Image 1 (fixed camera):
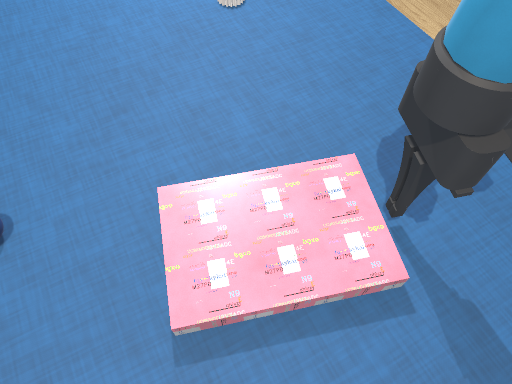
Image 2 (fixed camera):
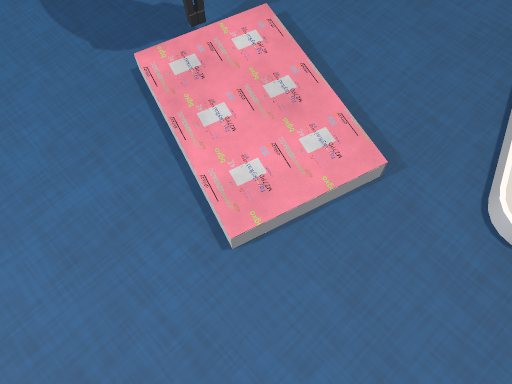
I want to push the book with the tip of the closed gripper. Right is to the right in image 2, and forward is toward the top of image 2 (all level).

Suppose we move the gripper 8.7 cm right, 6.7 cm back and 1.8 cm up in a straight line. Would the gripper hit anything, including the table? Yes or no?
Yes
